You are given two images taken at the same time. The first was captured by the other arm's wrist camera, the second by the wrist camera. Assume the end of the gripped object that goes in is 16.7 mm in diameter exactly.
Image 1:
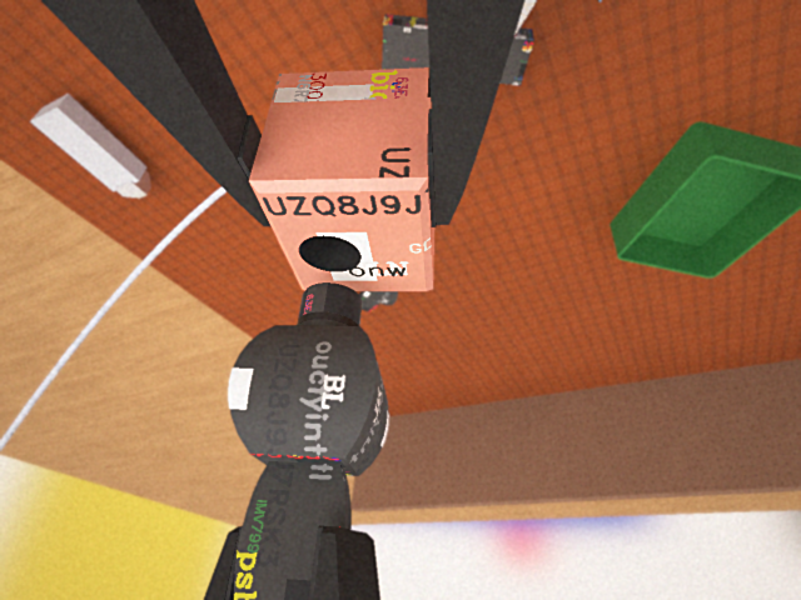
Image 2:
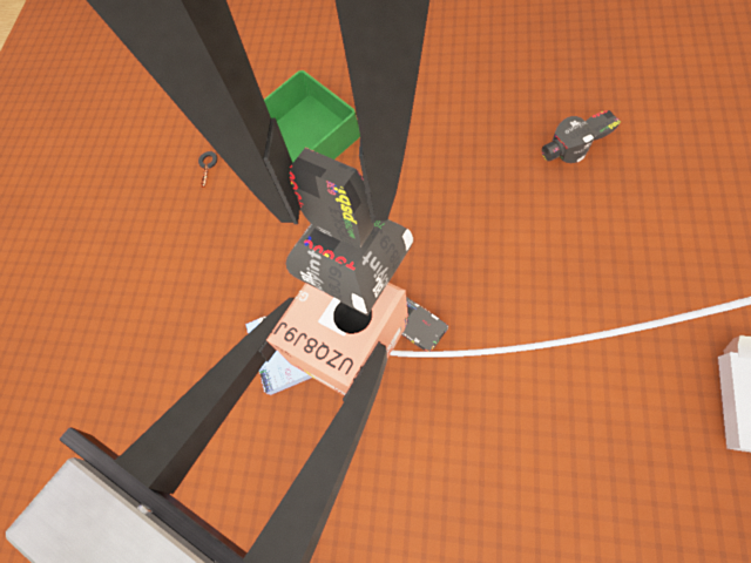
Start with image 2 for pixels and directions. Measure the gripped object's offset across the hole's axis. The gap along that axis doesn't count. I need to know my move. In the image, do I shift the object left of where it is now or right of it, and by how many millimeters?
Left of it, 6.7 mm
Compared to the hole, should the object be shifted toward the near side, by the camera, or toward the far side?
Toward the near side, 5.9 mm.
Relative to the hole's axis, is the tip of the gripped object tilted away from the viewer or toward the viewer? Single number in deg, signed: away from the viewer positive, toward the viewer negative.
0
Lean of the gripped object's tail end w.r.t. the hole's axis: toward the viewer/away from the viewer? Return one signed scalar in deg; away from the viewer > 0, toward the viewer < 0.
0
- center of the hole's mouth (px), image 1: (330, 254)
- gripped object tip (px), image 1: (332, 297)
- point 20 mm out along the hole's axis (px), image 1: (320, 319)
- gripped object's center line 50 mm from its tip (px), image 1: (304, 485)
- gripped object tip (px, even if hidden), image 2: (360, 289)
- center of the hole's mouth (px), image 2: (352, 314)
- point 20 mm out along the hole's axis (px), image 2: (345, 295)
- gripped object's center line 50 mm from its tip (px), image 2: (340, 223)
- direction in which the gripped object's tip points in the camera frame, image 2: [0.10, 0.43, 0.90]
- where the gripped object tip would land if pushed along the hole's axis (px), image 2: (363, 297)
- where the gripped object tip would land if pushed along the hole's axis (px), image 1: (336, 272)
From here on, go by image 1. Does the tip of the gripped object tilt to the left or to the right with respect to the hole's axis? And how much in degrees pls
0°
